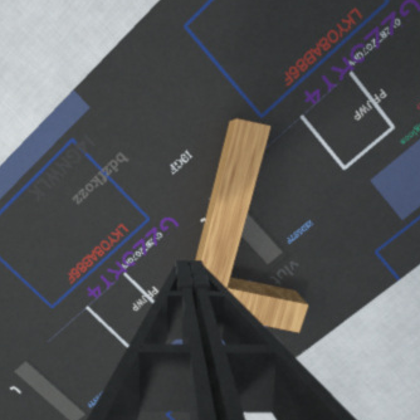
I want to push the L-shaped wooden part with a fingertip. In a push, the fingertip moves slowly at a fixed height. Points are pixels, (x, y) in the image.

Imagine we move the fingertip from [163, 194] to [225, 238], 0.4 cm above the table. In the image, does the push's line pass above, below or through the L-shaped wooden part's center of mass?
Through it

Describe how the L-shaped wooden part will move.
It slides along with almost no turn.
